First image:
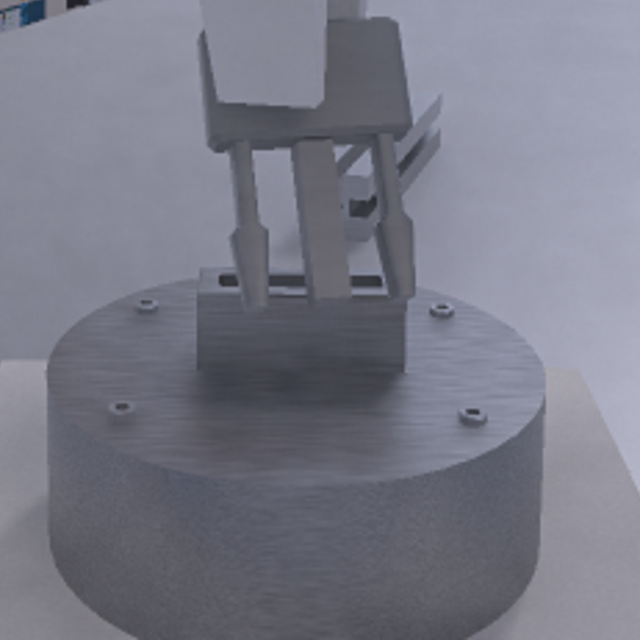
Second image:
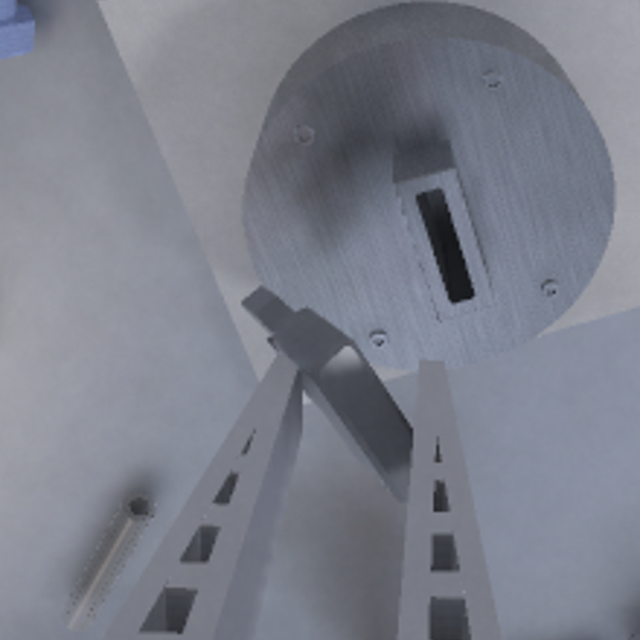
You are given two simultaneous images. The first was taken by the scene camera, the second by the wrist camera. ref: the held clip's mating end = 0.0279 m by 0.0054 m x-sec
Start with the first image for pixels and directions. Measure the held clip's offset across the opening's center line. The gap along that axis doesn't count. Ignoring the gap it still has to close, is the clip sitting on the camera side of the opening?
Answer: Yes
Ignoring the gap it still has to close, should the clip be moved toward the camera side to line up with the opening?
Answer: No
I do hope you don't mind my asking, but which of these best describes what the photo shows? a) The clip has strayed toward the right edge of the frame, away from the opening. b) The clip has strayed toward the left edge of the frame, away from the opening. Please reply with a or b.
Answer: a
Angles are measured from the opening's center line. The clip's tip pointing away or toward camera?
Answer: toward
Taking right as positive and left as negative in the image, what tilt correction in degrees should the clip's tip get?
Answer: -8°
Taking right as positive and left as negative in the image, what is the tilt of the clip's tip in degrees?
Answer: 8°
